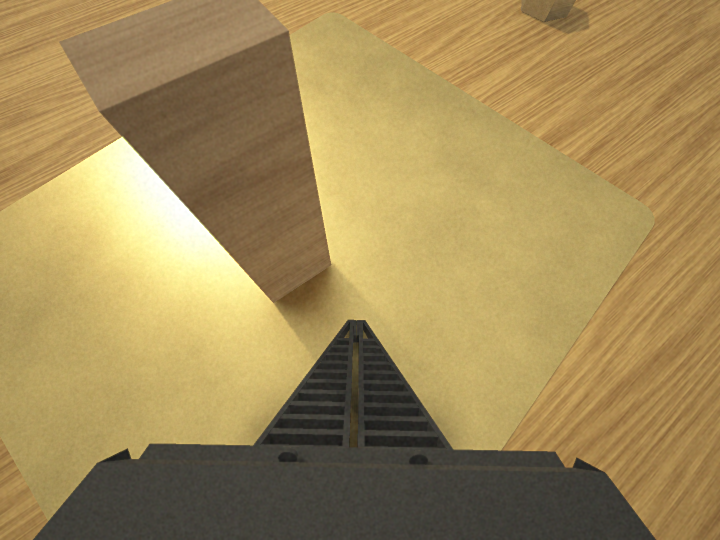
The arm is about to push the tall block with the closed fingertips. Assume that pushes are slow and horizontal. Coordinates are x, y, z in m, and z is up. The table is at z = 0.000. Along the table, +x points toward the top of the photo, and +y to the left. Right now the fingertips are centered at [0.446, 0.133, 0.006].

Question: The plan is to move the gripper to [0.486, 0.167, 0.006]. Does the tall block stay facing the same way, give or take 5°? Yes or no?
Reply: No
